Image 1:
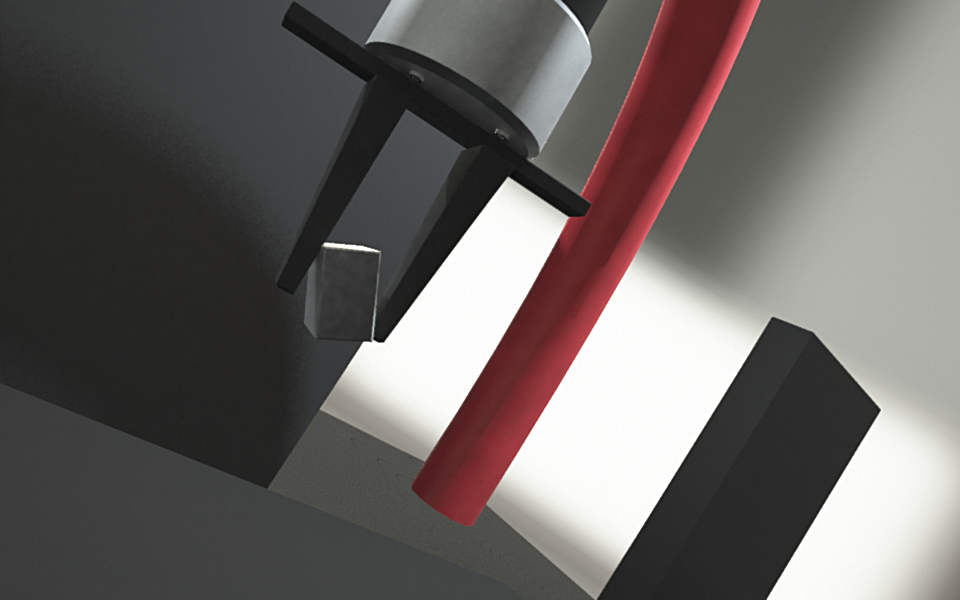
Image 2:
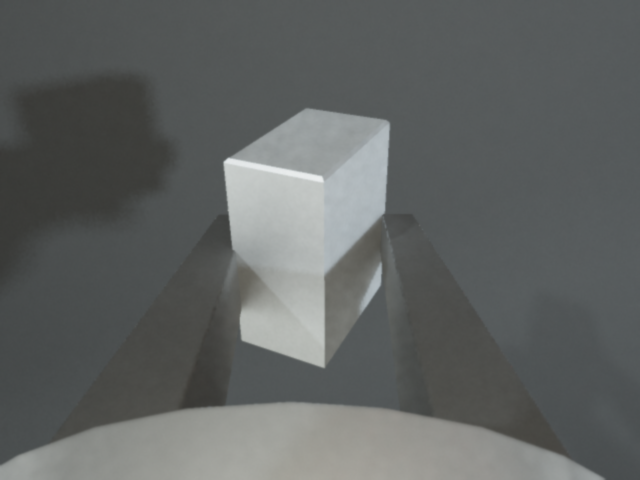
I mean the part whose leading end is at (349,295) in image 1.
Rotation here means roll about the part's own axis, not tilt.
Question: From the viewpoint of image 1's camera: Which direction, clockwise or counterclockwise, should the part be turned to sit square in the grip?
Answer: Clockwise
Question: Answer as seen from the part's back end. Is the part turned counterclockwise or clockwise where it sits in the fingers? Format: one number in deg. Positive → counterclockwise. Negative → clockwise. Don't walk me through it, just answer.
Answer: -25
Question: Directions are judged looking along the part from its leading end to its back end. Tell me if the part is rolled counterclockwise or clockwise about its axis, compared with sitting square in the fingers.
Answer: Counterclockwise
